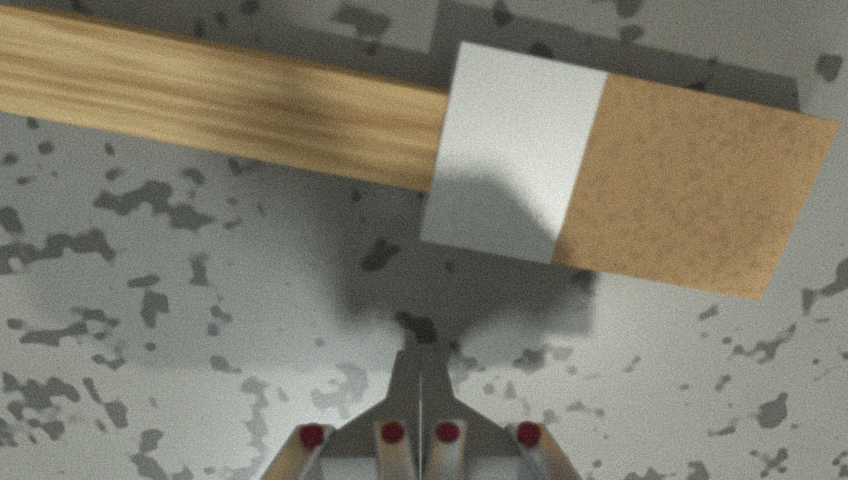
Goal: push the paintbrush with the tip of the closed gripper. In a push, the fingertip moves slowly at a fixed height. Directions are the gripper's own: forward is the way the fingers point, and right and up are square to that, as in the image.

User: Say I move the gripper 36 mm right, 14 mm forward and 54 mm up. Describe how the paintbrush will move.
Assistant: It slides, and turns counterclockwise by about 25° (seen from above).

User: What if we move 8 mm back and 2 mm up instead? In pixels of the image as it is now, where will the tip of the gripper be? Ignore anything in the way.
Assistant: (420, 394)
